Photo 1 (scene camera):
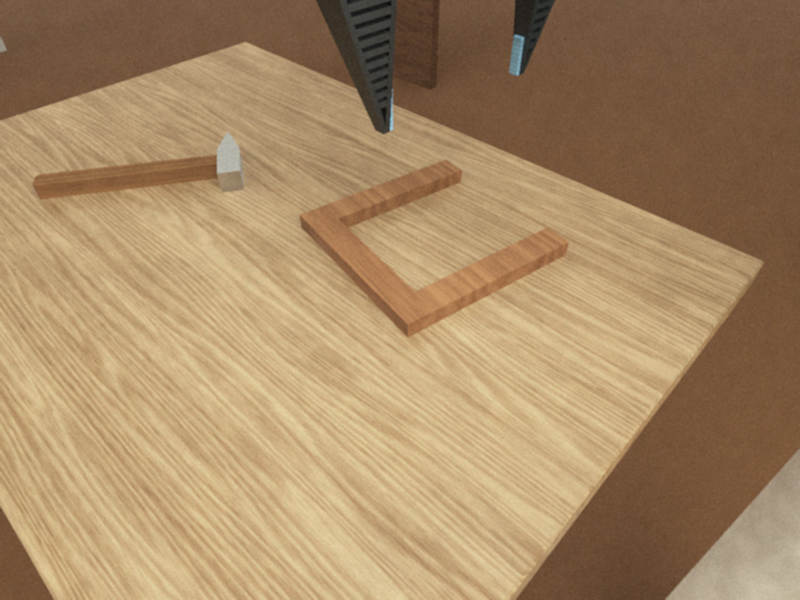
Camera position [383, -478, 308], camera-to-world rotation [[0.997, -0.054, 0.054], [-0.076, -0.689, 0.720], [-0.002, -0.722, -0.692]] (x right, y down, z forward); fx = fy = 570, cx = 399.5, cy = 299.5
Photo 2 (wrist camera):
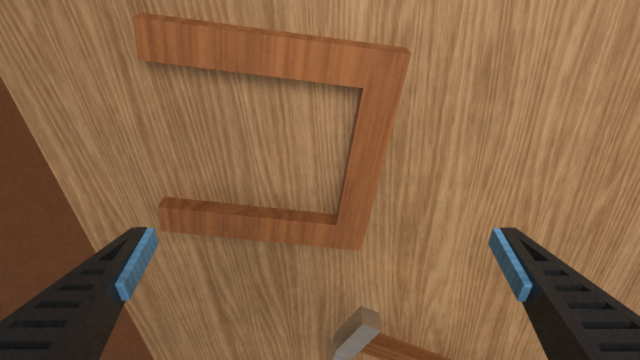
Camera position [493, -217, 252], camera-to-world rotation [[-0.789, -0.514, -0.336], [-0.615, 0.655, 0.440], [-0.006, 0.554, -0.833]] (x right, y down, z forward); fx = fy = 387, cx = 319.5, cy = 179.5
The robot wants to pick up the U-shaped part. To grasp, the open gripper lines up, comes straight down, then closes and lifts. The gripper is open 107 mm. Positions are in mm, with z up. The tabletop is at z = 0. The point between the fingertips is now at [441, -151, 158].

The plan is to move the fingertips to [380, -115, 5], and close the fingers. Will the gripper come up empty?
No
